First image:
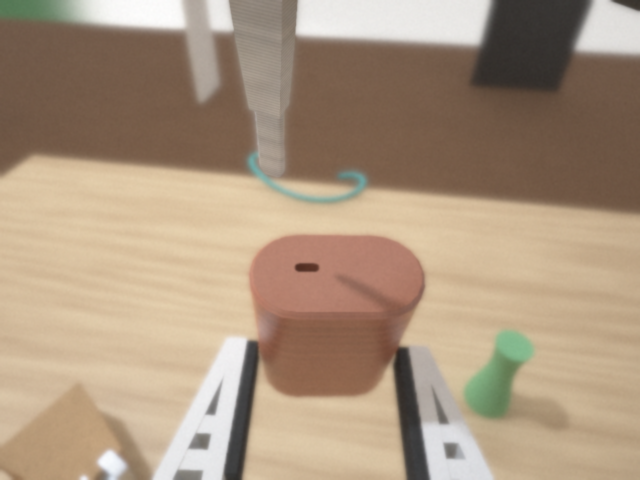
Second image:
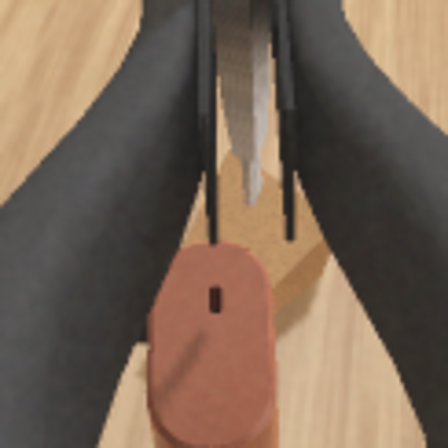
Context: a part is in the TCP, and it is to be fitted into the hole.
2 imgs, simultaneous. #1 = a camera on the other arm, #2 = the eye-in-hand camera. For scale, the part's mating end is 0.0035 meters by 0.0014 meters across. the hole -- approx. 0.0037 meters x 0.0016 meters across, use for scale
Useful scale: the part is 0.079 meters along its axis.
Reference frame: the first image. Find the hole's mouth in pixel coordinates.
[307, 267]

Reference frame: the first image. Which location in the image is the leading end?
[272, 173]

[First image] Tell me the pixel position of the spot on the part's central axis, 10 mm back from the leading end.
[269, 105]

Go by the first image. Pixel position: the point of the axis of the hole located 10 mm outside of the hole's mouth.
[309, 223]

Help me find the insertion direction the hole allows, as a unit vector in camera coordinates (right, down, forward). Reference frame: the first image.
[-0.05, 0.62, 0.78]

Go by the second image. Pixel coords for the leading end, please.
[253, 197]

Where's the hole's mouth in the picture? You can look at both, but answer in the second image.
[215, 299]

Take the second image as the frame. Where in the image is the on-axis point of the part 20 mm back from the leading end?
[246, 87]

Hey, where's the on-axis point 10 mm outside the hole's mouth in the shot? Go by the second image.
[211, 253]

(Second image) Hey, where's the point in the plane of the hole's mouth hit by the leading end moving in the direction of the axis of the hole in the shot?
[255, 261]

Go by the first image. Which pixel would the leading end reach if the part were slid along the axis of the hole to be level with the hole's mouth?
[276, 240]

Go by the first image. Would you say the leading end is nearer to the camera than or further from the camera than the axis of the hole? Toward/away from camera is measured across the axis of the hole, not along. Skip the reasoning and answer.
further

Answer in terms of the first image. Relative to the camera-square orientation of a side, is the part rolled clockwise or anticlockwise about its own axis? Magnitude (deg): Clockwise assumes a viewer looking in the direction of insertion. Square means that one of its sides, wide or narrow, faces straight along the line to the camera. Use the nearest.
27 degrees clockwise

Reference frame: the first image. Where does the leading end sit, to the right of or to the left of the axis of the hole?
left

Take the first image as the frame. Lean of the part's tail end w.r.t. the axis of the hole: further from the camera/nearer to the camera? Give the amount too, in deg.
1 degree nearer

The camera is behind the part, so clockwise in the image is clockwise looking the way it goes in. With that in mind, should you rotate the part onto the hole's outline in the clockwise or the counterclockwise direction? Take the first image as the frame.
Rotate it in the counterclockwise direction.

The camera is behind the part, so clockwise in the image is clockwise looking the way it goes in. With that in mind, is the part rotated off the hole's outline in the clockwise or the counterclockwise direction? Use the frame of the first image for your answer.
It's rotated off in the clockwise direction.
